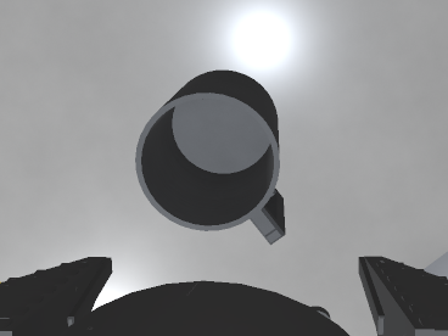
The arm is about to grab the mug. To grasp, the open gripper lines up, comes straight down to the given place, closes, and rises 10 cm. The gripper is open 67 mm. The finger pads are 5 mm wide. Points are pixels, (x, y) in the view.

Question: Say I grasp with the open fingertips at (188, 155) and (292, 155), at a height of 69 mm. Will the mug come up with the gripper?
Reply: Yes.
